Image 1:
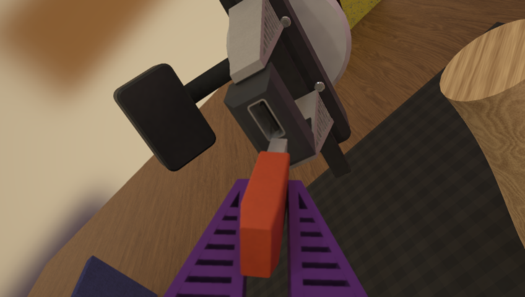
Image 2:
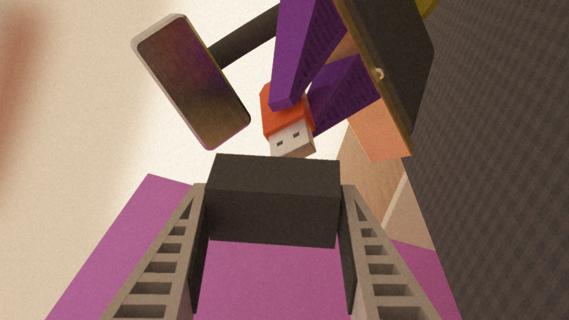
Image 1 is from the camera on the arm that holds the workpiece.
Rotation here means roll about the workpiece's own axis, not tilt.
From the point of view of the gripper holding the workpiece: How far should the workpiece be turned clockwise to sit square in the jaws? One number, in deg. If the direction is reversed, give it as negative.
0.0

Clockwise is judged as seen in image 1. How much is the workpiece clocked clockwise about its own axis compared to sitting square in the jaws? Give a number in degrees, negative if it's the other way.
0.0

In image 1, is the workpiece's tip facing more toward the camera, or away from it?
Away
